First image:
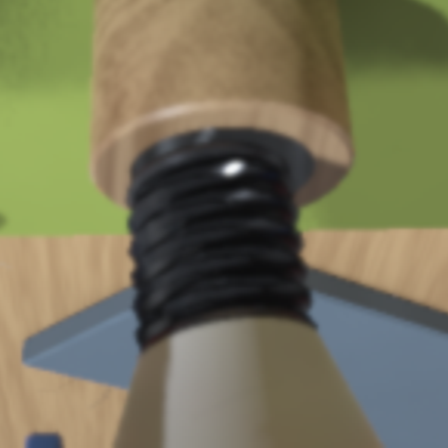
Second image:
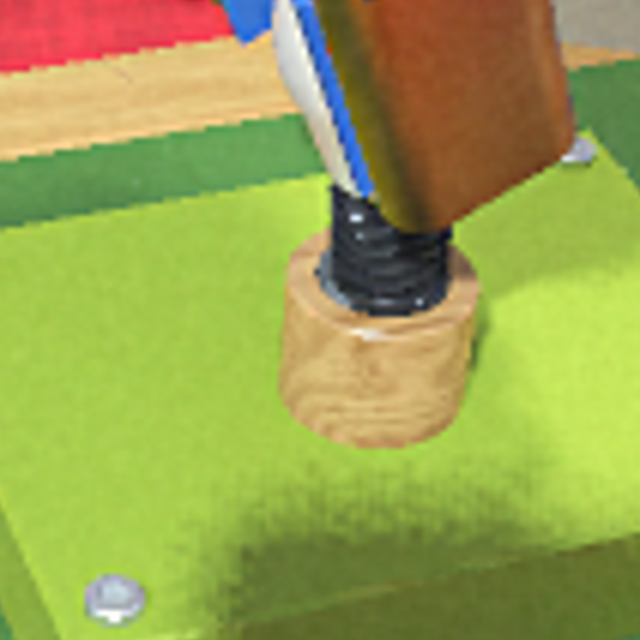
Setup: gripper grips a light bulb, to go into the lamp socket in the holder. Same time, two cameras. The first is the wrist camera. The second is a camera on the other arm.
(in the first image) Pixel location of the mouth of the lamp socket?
(222, 171)
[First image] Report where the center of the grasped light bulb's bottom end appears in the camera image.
(208, 180)
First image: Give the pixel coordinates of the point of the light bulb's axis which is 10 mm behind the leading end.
(225, 326)
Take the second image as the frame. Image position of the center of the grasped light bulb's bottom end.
(389, 276)
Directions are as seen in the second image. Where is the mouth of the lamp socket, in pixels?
(383, 275)
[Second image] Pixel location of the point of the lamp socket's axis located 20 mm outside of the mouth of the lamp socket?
(403, 95)
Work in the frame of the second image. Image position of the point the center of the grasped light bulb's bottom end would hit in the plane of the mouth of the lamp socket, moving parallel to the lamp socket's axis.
(388, 281)
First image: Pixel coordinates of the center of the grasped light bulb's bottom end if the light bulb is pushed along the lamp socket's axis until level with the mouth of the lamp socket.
(208, 172)
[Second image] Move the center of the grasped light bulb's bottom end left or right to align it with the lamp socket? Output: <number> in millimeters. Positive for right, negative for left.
-1
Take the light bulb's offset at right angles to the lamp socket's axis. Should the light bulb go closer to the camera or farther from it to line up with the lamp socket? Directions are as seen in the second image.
Farther
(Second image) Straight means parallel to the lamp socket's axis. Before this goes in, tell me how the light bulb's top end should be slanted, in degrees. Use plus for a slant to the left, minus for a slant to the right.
-4°
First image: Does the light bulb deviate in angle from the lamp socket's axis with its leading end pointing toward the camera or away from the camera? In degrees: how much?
2° away
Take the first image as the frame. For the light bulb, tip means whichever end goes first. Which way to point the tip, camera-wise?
Toward the camera.
